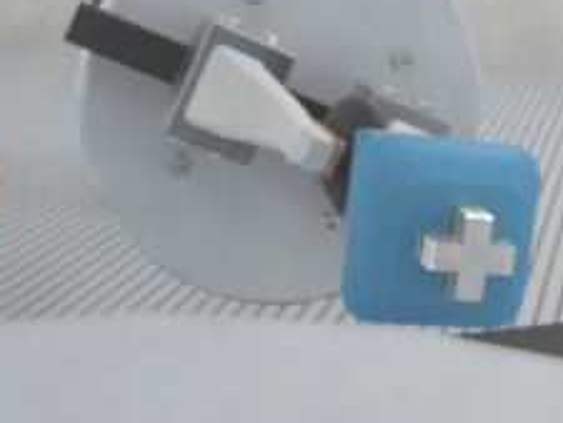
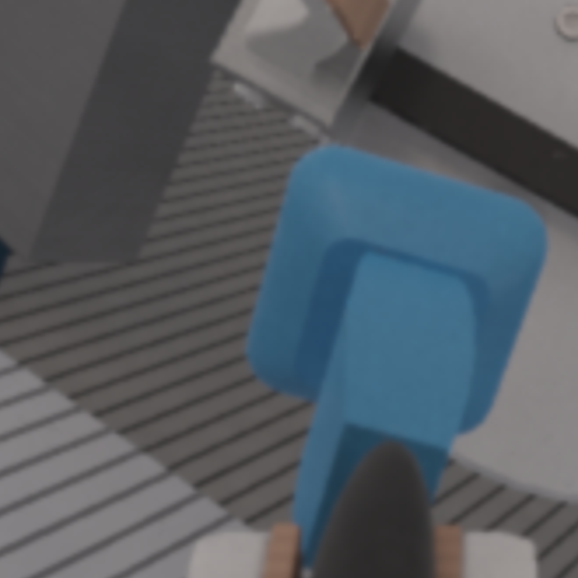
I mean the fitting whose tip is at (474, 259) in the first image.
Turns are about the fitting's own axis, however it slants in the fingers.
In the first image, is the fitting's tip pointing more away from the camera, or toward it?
Toward

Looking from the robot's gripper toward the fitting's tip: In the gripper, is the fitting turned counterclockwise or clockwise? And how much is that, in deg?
Clockwise, 17°

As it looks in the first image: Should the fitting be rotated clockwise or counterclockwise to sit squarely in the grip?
Clockwise
